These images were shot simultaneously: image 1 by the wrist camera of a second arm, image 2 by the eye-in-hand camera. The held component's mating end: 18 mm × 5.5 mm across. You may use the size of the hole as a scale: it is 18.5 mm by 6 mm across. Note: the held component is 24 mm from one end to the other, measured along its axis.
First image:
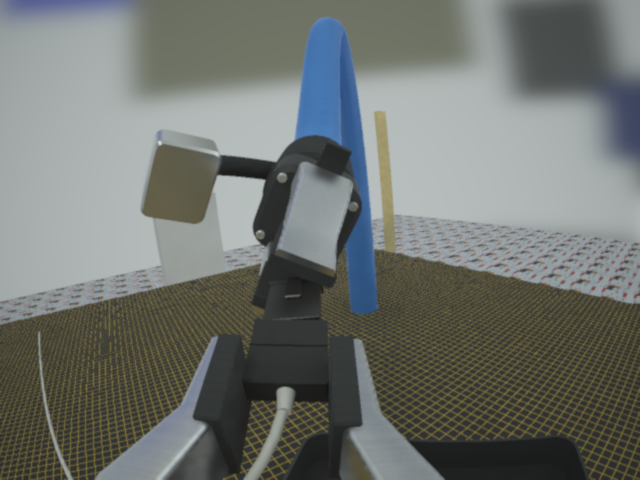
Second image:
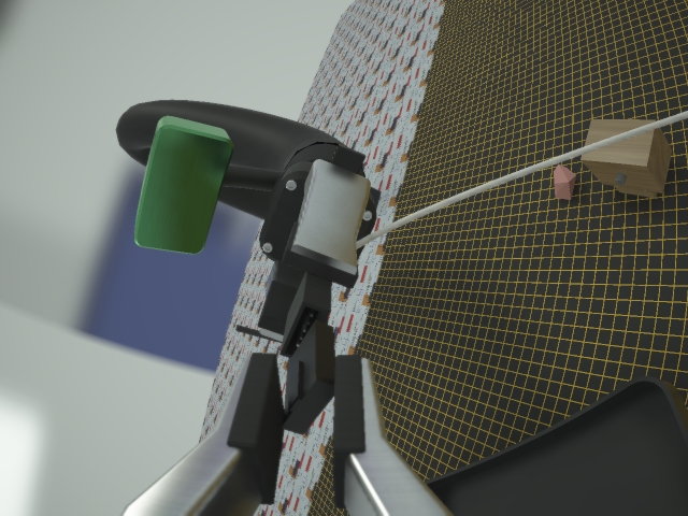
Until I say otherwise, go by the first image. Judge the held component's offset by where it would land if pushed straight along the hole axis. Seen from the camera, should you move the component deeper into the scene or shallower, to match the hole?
Shallower

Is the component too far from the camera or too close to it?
Too far from the camera, by 2.0 mm.

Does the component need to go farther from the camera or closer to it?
Closer to the camera, by 2.0 mm.

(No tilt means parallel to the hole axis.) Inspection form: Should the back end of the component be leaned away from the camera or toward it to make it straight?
The back end should be leaned 3° toward the camera.

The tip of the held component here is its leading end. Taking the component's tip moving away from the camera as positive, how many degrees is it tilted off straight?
-3°
